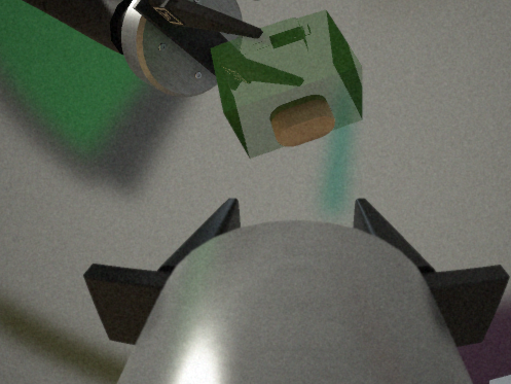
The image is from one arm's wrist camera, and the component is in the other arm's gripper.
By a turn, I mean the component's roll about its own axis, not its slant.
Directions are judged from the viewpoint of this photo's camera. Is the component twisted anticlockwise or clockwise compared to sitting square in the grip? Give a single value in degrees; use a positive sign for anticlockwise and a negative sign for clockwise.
-18

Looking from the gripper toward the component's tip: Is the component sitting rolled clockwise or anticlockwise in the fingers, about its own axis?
Anticlockwise

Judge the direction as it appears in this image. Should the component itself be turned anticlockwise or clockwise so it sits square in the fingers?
Anticlockwise

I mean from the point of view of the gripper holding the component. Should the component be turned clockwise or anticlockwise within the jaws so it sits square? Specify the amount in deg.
Clockwise, 18°
